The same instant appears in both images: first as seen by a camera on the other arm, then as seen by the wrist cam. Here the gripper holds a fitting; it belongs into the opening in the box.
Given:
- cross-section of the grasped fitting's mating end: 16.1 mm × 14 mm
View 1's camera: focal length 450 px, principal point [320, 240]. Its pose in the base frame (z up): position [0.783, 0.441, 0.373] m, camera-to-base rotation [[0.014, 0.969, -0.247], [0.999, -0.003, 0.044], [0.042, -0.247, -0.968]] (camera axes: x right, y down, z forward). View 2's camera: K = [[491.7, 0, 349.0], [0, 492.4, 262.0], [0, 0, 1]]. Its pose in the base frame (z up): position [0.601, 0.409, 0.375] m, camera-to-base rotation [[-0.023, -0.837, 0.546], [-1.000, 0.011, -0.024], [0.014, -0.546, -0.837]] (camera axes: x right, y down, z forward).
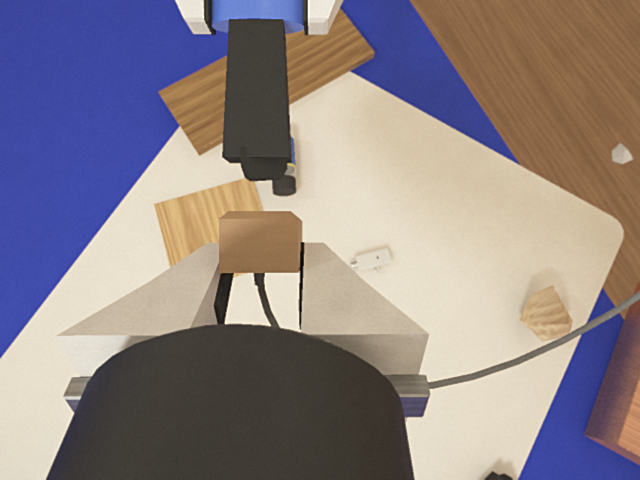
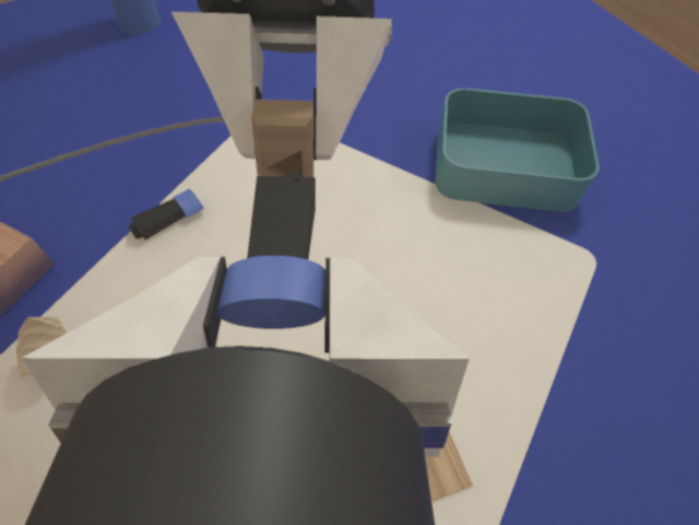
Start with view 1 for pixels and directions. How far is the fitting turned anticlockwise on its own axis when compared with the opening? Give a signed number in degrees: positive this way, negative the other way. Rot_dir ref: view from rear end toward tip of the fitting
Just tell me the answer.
0
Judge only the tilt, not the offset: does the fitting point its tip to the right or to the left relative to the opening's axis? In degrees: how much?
0 degrees
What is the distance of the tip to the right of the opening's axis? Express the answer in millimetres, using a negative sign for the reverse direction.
0.0
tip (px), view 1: [258, 179]
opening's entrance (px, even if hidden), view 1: [258, 213]
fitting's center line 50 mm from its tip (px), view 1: [258, 24]
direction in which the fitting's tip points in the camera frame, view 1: [0.00, 1.00, 0.02]
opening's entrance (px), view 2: [290, 169]
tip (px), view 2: [288, 183]
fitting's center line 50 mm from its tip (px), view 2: [276, 273]
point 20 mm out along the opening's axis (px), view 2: [286, 197]
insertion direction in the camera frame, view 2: [-0.03, -0.66, 0.75]
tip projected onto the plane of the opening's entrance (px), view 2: [290, 169]
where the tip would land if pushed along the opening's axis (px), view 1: [258, 213]
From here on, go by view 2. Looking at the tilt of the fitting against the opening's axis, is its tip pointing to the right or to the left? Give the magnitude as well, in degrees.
0 degrees
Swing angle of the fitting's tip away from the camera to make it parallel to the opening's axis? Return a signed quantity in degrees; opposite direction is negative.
0
